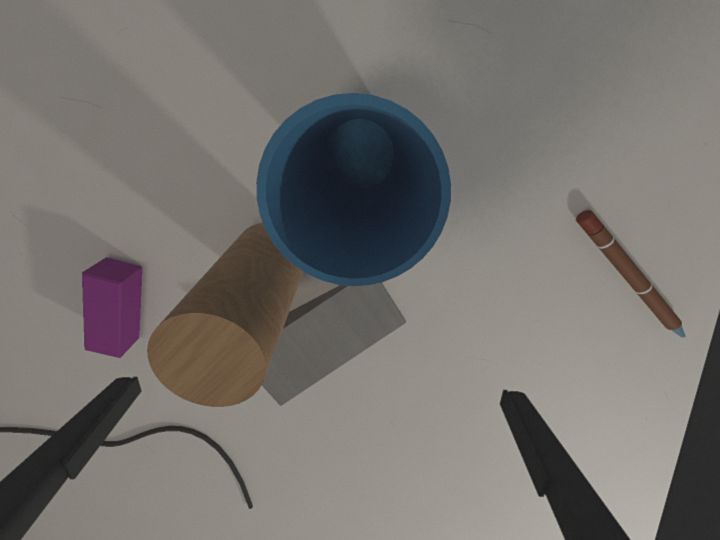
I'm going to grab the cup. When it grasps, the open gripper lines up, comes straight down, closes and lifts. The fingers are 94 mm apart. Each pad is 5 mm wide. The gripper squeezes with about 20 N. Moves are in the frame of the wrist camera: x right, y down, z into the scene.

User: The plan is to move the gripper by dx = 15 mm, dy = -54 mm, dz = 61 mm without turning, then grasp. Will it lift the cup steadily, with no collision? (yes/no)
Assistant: yes

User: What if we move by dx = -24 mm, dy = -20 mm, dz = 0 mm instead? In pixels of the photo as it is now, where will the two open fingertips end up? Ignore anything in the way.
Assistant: [47, 307] and [406, 320]

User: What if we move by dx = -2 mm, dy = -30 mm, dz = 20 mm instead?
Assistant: [173, 268] and [471, 278]

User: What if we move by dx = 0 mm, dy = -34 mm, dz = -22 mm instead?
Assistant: [76, 247] and [541, 263]

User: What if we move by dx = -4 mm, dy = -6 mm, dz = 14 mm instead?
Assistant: [153, 348] and [469, 359]

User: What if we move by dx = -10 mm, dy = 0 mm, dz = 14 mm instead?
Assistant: [134, 369] and [449, 380]
